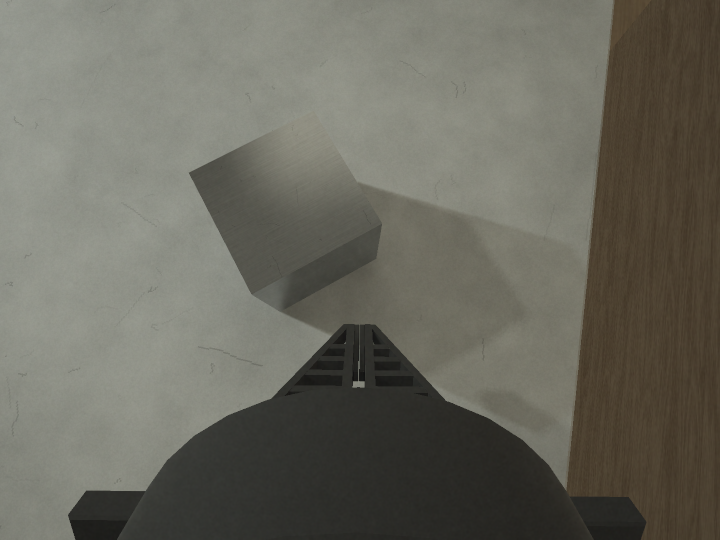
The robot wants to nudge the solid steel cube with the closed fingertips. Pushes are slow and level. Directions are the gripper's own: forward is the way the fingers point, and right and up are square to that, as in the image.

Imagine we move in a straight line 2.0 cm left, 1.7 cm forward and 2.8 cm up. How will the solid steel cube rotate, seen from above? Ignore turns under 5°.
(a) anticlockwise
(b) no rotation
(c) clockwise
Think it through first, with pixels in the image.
The push goes from (359, 329) to (311, 247).
In the image, it goes mostly up.
The center of mass is at (295, 221). Projected to the push's height, it's at (287, 205).
The push's line passes through the center of mass.
Pushing up, through the center of mass, slides it with almost no turn.
Answer: b
